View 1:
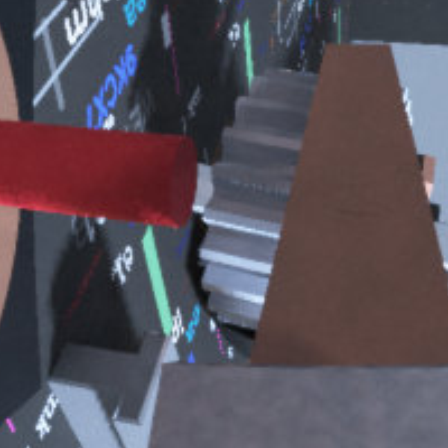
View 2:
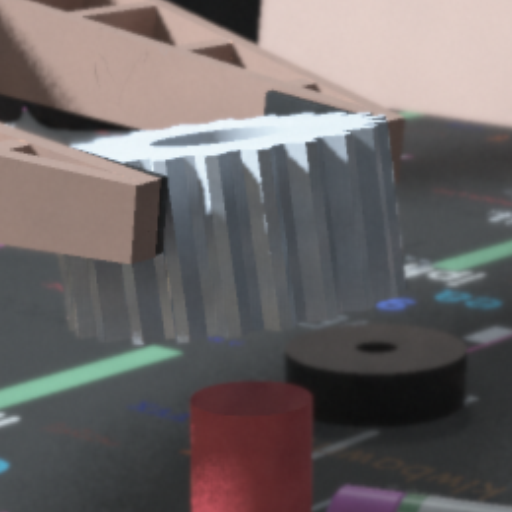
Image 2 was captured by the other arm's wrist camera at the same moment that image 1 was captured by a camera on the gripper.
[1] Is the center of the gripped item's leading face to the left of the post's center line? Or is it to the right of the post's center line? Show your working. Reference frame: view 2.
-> Leading end at (240, 304), post at (251, 398)
Gap along the axis ≈ 10.8 mm
Pushed straight on, it lands at (241, 396)
Its miss has a component of 9.7 px left
Scale that way ≈ 8.98 px/mm
Offset = 9.7 / 8.98 = 1.1 mm
=> Left
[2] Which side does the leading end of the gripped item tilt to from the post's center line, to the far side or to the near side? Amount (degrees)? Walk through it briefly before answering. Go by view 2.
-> If it were straight, the gripped item would be seen about 75° from end-on
It's seen about 80° from end-on
Its rear end leans 80 - 75 = 5° to the far side, so its leading end points to the near side
=> 5° to the near side
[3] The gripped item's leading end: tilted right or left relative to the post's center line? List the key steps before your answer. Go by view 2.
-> Leading end at (240, 304)
10 mm back along its center line: (229, 217)
If it were straight, that would be at (240, 218)
The difference has a component of 11.0 px left
At about 9.15 px/mm, that's 11.0 / 9.15 = 1.2 mm
Its rear end leans asin(1.2 / 10) = 7° that way, so its leading end points right
=> Right
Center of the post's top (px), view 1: (184, 182)
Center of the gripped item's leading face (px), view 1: (252, 195)
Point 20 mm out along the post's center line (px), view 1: (317, 193)
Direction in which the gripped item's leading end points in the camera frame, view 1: [-0.97, -0.15, 0.21]
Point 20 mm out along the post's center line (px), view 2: (250, 226)
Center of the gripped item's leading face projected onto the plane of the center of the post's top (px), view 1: (182, 188)
